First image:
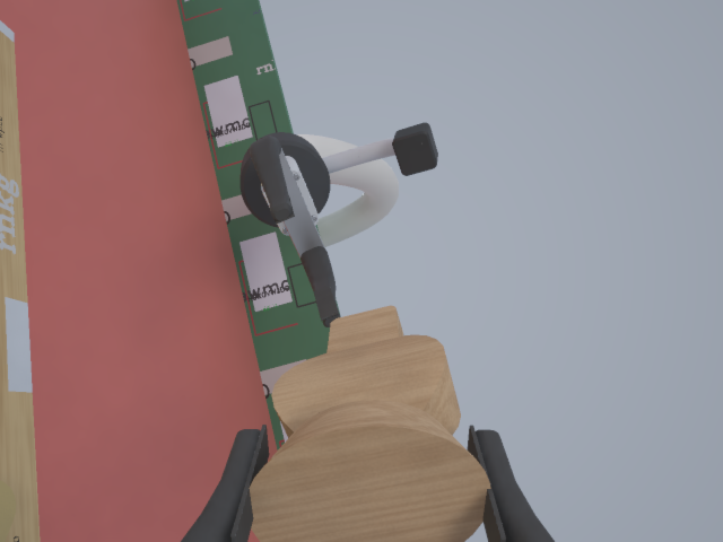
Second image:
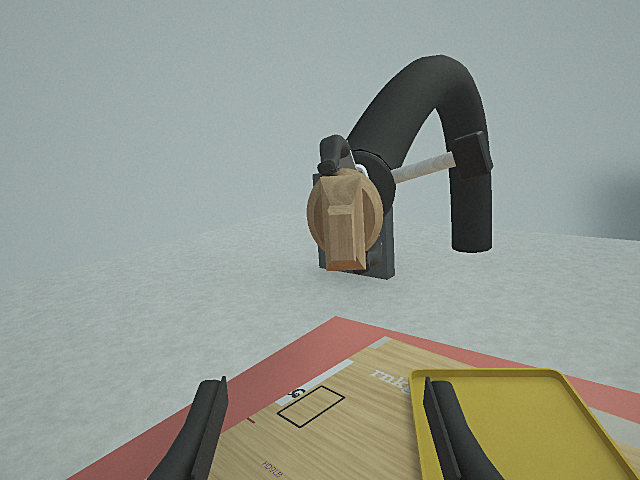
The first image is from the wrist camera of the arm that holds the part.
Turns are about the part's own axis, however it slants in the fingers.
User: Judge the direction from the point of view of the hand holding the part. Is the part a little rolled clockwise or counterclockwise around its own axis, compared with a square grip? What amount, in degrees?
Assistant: 16° counterclockwise

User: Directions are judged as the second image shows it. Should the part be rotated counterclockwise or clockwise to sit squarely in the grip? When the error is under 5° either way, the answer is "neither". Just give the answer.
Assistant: counterclockwise
